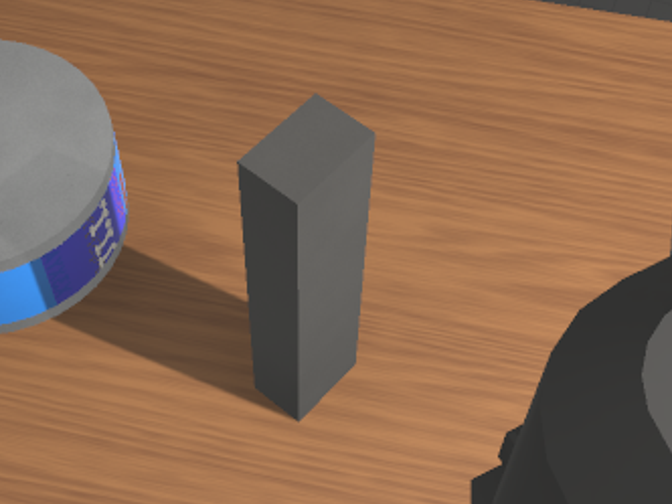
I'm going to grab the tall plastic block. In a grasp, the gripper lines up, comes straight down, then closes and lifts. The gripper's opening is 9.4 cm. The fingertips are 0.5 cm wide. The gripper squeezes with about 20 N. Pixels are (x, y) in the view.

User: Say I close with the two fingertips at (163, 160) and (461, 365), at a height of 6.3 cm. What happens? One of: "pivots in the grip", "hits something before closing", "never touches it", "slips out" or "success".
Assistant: success
